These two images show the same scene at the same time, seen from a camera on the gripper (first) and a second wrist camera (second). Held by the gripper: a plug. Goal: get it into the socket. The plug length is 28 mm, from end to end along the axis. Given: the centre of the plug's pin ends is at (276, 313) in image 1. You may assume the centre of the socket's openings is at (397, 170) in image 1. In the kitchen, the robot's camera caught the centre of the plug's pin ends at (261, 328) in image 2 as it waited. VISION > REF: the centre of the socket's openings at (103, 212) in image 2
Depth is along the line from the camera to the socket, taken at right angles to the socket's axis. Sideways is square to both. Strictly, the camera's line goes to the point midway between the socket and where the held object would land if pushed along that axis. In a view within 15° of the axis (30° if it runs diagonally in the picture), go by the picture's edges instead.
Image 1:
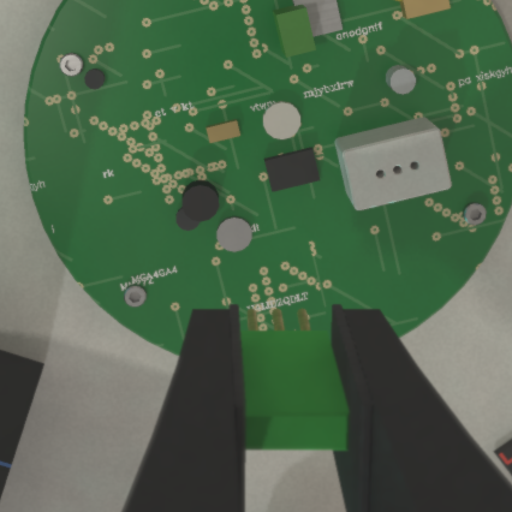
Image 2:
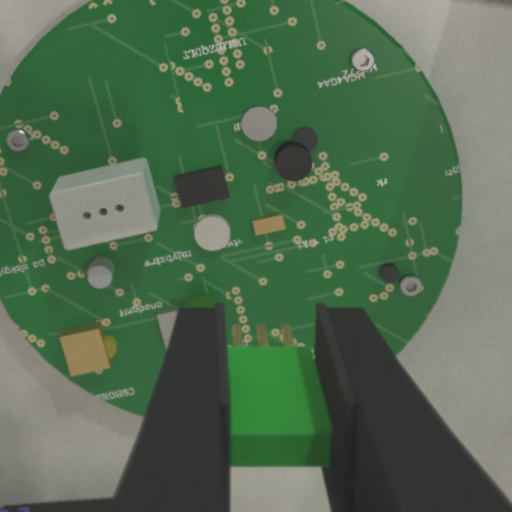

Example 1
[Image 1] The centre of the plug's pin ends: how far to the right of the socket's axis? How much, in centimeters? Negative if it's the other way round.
-2.82
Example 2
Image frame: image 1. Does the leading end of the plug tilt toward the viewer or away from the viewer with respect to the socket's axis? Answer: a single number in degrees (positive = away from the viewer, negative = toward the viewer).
-1
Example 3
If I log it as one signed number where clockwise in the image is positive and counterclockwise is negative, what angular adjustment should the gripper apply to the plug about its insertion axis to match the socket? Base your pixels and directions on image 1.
-14°
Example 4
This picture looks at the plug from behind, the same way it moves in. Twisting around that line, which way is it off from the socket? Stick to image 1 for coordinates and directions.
Clockwise.
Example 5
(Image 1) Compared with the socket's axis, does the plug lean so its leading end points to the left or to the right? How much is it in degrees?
Right, 2 deg
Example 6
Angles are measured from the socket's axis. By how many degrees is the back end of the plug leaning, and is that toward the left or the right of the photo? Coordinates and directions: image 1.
2°, toward the left.
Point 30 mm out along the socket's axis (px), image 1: (439, 221)
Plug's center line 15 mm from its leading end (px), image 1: (285, 370)
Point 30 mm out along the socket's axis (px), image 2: (81, 278)
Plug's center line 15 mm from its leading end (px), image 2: (270, 386)
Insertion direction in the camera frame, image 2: [0.02, -0.20, 0.98]
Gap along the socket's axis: 5.43 cm
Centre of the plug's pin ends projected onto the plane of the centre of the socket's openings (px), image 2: (246, 192)
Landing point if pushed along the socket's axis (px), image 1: (250, 192)
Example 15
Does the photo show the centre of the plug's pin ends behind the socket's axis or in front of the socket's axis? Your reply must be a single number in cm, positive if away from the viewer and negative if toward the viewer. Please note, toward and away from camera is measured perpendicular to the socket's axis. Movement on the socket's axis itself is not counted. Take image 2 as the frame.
-0.78
